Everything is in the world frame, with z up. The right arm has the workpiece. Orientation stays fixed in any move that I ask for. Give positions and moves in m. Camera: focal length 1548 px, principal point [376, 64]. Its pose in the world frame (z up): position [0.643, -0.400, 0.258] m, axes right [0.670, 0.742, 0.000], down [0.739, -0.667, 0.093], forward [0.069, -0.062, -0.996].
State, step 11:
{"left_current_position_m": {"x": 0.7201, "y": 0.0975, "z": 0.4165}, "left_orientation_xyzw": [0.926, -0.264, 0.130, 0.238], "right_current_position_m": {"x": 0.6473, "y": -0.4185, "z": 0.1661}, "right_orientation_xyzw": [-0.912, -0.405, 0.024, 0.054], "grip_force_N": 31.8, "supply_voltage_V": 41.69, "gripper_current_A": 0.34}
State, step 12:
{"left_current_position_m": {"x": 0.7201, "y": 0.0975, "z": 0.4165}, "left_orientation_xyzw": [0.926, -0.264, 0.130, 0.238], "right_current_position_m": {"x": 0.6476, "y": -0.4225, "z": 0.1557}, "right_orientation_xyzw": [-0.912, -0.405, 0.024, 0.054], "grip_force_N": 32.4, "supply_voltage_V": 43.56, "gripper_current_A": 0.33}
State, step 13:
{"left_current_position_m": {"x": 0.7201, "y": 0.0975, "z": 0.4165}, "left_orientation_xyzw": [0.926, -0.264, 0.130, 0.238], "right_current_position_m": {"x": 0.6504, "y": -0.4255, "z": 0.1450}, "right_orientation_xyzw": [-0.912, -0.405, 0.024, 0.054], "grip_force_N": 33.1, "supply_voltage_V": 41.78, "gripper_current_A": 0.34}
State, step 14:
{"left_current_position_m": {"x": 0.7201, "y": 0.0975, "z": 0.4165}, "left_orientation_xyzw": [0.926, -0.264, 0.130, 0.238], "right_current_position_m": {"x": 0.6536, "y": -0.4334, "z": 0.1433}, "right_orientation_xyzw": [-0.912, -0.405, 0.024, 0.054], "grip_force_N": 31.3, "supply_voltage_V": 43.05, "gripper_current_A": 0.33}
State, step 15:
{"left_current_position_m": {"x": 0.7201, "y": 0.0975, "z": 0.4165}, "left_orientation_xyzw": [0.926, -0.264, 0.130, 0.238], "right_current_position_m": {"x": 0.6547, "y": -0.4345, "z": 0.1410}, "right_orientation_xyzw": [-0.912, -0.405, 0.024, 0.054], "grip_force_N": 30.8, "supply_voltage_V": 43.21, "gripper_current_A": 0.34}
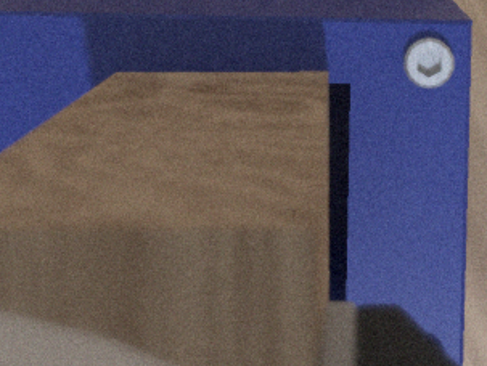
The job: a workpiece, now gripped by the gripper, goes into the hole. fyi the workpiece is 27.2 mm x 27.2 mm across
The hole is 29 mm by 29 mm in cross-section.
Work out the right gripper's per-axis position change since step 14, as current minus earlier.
{"x": 0.0011, "y": -0.0011, "z": -0.0023}
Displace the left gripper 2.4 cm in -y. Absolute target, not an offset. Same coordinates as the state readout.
{"x": 0.7201, "y": 0.0735, "z": 0.4165}
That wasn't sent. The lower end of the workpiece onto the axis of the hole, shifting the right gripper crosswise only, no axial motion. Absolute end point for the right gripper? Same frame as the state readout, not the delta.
{"x": 0.6574, "y": -0.4348, "z": 0.1410}
